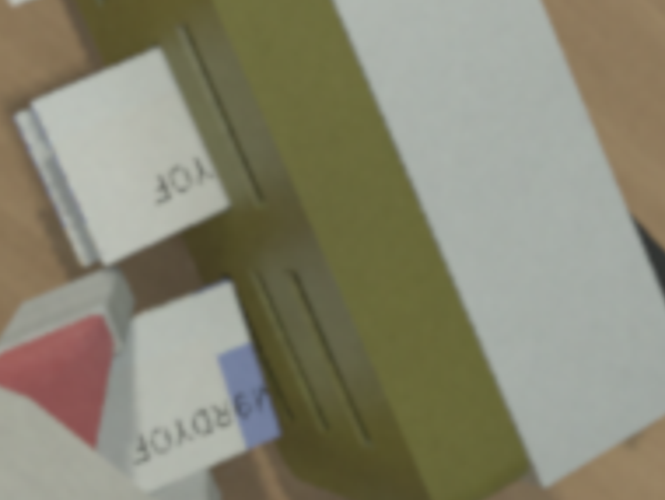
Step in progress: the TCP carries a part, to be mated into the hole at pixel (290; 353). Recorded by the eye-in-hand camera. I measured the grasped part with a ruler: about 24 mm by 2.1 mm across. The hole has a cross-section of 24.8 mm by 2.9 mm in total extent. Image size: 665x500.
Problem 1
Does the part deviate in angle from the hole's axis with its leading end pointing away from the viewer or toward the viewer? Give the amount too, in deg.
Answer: Away, 1.7°

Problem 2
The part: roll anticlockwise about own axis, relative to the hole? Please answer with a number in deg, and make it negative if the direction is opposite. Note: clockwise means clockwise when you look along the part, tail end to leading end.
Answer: -3.6

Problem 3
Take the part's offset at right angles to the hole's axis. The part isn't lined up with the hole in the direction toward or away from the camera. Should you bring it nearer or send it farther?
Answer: Nearer

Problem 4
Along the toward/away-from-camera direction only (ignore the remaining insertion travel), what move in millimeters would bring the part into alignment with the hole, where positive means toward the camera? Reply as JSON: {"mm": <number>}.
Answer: {"mm": 6.4}

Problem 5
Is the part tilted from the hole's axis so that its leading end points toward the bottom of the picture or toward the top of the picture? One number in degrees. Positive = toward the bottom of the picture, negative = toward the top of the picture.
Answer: 4.9

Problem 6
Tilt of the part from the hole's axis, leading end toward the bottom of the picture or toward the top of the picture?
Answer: Down

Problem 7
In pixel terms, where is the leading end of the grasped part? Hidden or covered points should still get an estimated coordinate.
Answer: (253, 357)

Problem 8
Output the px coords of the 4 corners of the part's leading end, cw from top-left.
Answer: (225, 281), (231, 281), (280, 434), (275, 432)

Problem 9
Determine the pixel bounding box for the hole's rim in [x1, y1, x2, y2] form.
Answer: [252, 275, 329, 432]

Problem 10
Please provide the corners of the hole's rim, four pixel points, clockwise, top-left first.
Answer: (252, 275), (259, 275), (329, 432), (321, 430)

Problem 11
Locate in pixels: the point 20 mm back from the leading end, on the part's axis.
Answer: (130, 409)

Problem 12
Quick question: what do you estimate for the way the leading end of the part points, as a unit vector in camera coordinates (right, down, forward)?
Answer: [0.89, -0.33, 0.31]

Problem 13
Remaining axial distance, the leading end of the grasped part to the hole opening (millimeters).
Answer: 3.3 mm

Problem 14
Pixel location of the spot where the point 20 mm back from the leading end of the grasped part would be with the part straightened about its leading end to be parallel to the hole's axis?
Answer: (134, 420)

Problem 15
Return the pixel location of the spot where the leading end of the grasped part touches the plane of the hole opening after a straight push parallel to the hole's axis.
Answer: (272, 348)

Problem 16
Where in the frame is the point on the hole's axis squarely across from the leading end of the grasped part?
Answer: (271, 364)

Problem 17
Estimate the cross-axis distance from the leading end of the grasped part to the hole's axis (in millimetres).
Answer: 6.7 mm
